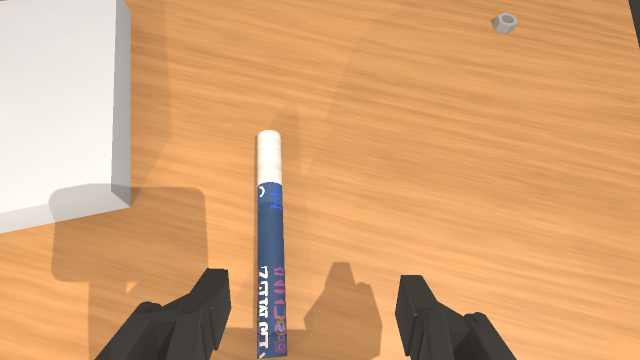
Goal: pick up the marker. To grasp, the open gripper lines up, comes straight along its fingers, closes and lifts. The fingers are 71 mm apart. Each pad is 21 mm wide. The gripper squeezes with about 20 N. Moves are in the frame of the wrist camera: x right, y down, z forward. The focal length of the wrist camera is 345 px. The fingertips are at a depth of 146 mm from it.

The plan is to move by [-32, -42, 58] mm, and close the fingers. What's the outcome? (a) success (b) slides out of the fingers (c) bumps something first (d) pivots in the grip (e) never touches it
e

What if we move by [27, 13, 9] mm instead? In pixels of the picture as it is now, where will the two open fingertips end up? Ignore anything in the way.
[294, 313] and [452, 318]

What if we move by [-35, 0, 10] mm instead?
[157, 282] and [314, 287]

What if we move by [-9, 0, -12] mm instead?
[197, 298] and [380, 304]

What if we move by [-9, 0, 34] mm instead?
[229, 268] and [365, 273]

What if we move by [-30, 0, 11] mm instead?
[171, 281] and [326, 286]

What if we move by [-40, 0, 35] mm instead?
[170, 267] and [306, 272]
